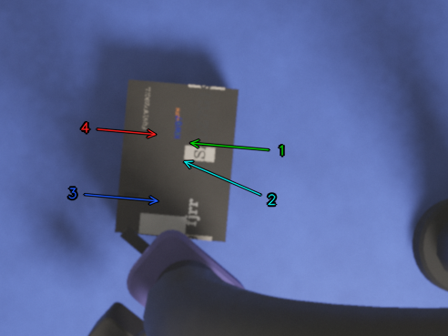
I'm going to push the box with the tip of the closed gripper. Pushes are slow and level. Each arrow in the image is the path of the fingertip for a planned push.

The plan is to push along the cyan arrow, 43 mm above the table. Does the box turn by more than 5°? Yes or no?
No
